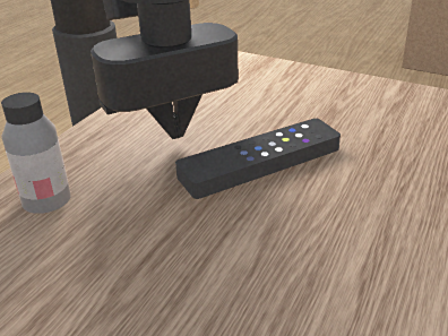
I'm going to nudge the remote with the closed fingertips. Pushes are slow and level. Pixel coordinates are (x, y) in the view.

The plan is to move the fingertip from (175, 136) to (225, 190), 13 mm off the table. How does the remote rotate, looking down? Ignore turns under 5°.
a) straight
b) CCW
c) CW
b
